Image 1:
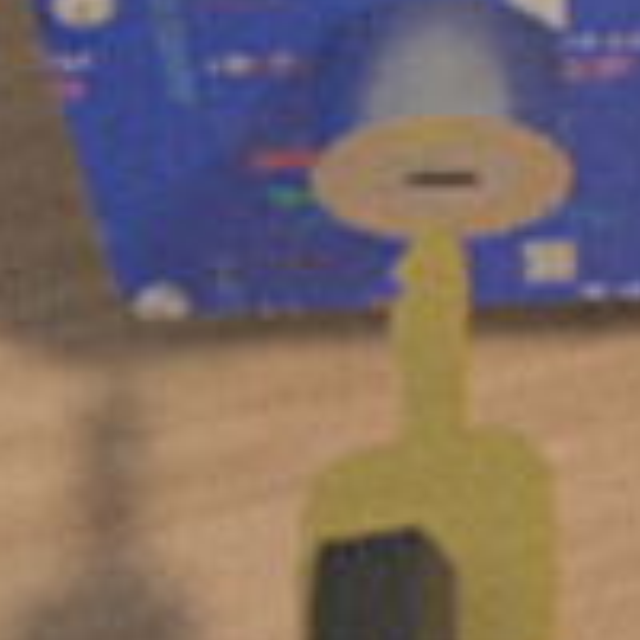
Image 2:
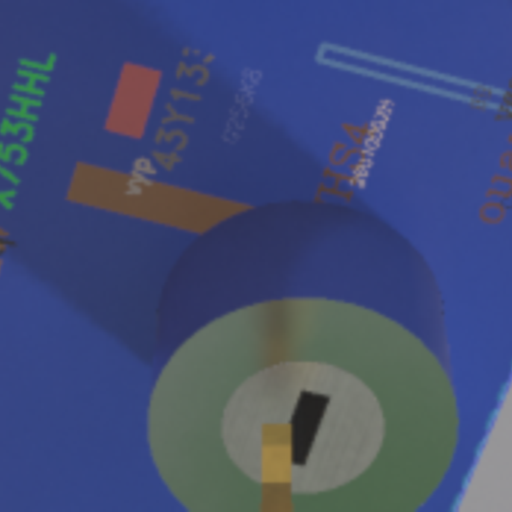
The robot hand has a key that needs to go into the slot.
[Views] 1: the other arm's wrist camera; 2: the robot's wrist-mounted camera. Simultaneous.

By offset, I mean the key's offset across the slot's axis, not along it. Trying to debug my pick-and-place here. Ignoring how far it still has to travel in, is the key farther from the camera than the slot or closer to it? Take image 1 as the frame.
Farther
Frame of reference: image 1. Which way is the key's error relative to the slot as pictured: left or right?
Left
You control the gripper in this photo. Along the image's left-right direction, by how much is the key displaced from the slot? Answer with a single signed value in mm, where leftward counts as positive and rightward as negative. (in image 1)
+1.4 mm
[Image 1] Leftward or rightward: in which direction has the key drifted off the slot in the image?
Leftward
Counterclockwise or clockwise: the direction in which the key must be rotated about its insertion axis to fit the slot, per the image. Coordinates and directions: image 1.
clockwise
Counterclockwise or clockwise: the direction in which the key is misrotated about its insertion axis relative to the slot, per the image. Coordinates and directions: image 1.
counterclockwise
